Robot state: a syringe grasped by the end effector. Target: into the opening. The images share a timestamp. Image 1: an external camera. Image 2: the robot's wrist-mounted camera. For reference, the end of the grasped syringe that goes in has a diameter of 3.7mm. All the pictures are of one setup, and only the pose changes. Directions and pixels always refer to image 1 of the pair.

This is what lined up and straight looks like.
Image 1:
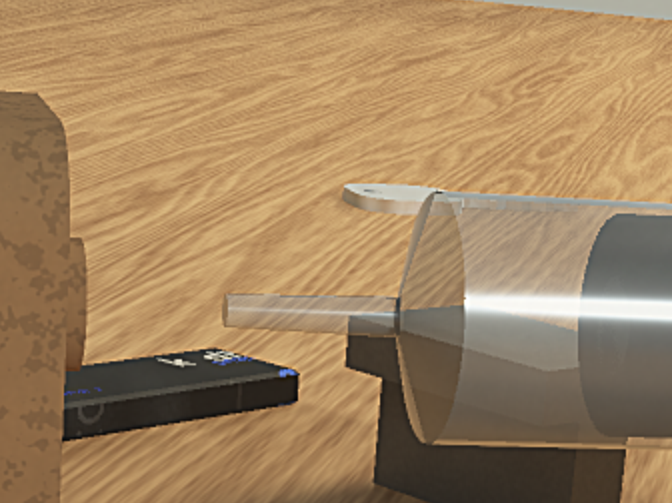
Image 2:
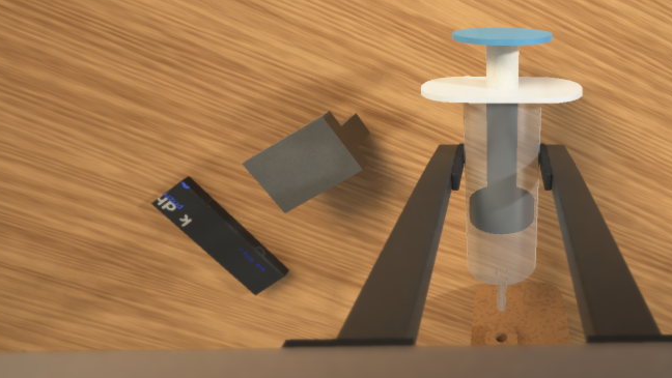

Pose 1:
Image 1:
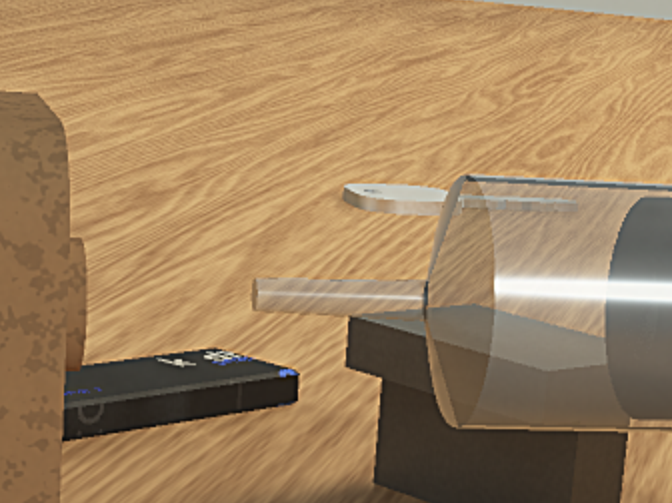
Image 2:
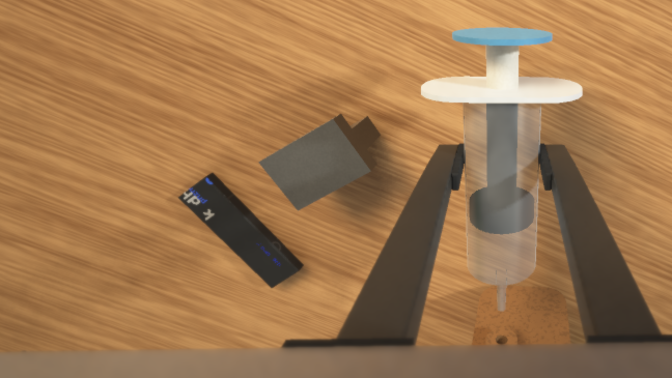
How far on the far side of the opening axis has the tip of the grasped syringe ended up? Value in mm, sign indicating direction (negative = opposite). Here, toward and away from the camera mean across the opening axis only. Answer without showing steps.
-0.2
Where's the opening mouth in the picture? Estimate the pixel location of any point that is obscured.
[79, 304]
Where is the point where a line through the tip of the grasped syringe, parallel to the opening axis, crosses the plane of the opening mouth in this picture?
[79, 287]

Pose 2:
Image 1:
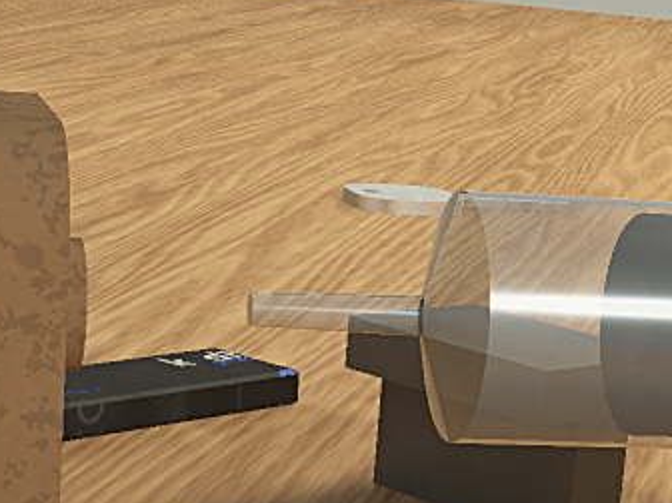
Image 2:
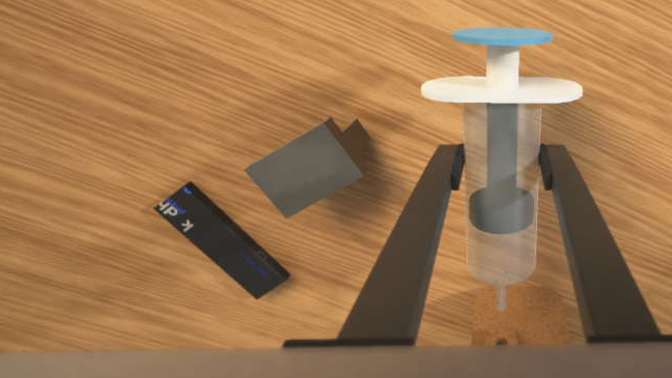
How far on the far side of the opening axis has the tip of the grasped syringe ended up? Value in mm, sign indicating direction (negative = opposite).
+0.2
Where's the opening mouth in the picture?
[79, 304]
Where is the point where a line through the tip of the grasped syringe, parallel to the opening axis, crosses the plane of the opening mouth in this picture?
[78, 302]
